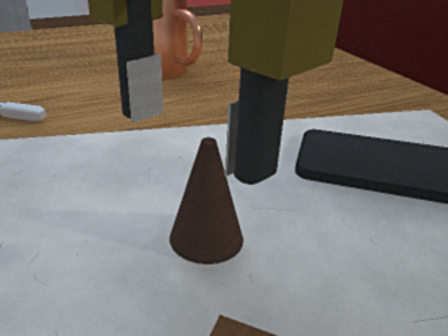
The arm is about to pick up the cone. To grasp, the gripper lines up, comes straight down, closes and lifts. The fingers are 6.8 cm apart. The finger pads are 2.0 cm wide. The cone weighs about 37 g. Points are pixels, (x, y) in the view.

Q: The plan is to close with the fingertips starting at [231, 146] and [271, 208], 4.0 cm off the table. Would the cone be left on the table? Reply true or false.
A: true
